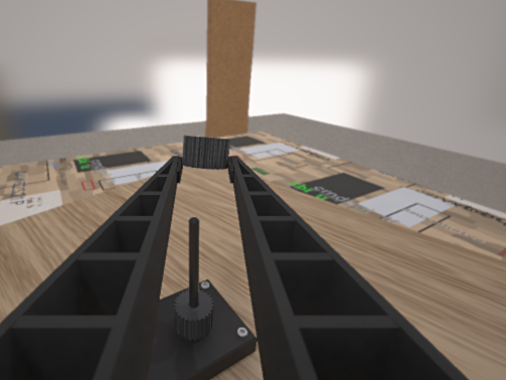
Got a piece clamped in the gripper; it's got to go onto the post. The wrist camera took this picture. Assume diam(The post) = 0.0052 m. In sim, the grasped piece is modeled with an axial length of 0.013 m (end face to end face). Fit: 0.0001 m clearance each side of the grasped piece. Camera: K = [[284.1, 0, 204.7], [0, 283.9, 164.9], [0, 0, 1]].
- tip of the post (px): [193, 219]
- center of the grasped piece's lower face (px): [204, 166]
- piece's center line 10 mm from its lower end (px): [206, 144]
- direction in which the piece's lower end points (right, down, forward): [-0.08, 0.99, 0.11]
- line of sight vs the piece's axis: 83.7 degrees
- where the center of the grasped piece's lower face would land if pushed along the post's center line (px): [204, 212]
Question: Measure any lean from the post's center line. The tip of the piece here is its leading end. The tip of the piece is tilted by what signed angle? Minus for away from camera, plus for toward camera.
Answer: +14.5°
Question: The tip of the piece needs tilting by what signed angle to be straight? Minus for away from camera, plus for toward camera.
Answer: -14.5°
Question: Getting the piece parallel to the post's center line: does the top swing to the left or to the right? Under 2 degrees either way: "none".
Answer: left
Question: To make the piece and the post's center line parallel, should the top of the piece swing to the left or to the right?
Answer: left
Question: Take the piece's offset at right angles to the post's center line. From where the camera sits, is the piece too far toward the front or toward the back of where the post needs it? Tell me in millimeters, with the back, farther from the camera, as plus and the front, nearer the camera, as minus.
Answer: +6.5 mm
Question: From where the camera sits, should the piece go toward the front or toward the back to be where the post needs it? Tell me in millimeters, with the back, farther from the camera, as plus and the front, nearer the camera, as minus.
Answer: -6.5 mm
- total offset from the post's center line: 8.0 mm
